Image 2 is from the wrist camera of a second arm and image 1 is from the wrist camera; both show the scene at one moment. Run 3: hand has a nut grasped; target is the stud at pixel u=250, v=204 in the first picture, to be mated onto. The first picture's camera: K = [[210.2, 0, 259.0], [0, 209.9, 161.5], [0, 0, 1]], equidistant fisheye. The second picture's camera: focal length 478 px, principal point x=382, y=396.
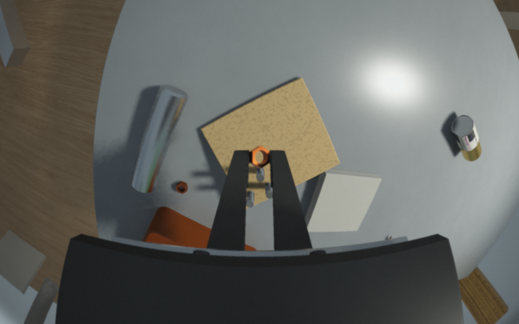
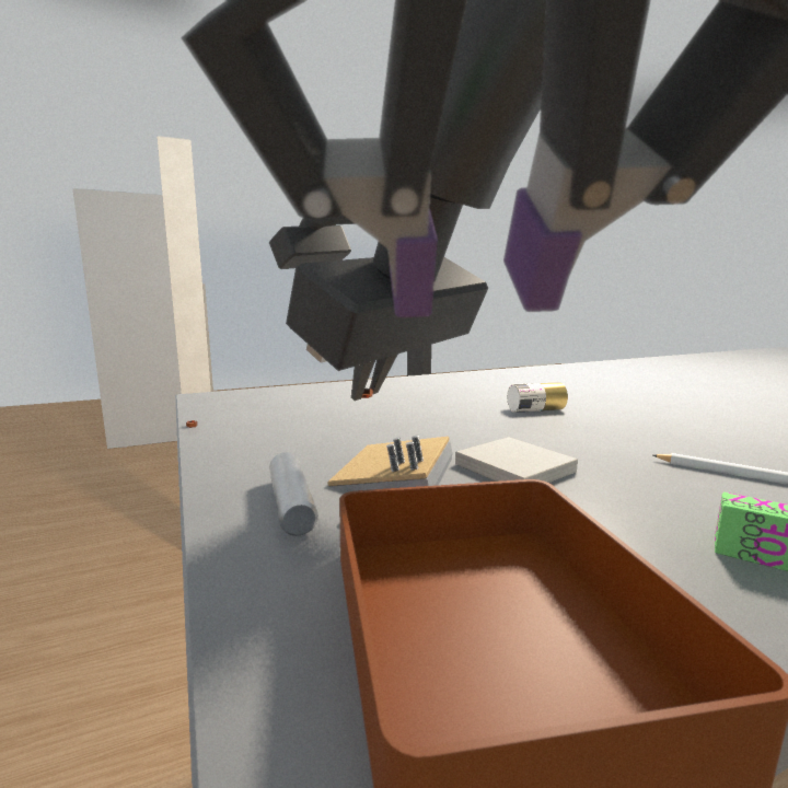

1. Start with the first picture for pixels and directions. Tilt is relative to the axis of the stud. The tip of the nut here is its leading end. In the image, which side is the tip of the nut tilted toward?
Left
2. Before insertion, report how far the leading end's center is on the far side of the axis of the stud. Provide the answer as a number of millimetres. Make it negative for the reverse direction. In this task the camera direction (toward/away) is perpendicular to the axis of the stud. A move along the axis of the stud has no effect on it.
-43
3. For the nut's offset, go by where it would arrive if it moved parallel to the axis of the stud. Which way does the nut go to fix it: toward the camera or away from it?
Away from the camera, 43 mm.
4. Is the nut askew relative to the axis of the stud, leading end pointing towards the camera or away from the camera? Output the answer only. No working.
Away
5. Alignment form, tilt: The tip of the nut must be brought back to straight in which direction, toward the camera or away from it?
The tip must be brought back 16.0° toward the camera.
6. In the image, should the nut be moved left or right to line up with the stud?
Left
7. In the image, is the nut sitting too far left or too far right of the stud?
Right
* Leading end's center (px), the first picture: x=257, y=157
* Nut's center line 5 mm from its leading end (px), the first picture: x=261, y=157
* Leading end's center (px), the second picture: x=365, y=396
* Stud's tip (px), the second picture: x=409, y=442
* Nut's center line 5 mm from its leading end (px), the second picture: x=365, y=390
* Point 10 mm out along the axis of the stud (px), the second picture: x=406, y=429
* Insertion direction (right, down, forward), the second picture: [0.20, 0.97, 0.16]
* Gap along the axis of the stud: 33 mm
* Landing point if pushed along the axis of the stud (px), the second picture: x=374, y=437
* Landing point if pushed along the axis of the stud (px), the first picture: x=257, y=146
